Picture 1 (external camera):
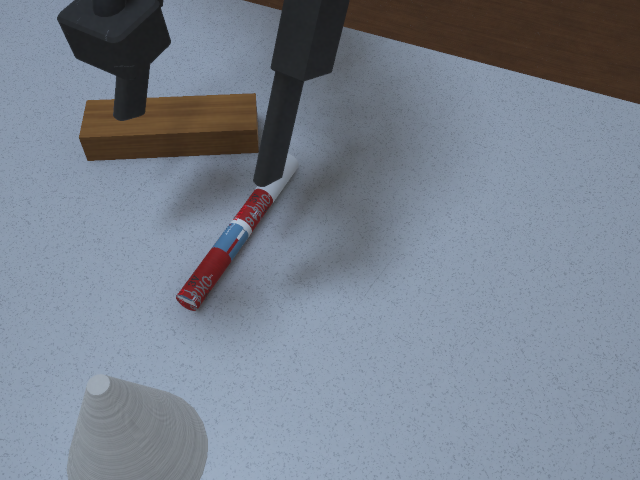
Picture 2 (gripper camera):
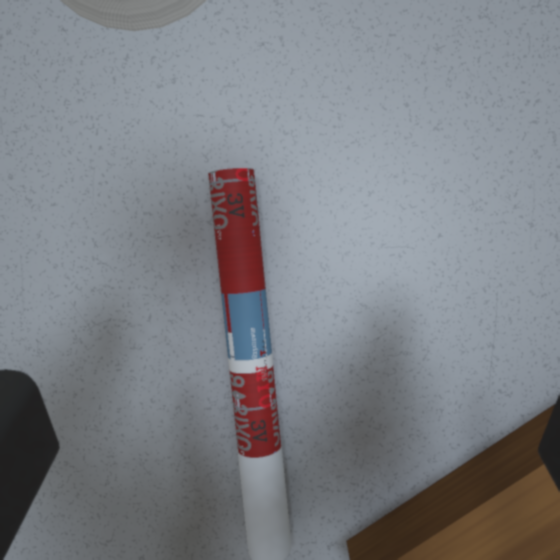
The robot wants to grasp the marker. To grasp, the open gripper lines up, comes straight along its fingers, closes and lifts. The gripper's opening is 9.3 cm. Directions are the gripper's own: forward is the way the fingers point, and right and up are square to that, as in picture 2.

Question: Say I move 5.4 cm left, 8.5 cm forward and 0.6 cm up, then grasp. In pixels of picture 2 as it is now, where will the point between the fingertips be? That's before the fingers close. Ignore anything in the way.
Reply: [135, 209]

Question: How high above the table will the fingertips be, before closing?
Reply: 1.3 cm

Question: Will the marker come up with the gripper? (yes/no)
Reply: no

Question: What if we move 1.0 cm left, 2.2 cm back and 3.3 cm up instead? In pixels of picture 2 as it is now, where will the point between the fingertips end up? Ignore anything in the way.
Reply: [211, 346]

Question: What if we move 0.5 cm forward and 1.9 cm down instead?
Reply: [295, 454]

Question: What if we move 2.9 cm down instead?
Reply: [295, 504]

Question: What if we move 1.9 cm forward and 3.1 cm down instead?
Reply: [294, 443]

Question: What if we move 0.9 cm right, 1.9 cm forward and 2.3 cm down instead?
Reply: [331, 420]

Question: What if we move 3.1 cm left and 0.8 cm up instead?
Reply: [125, 381]

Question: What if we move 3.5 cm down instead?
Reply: [295, 522]

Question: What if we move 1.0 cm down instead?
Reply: [296, 447]
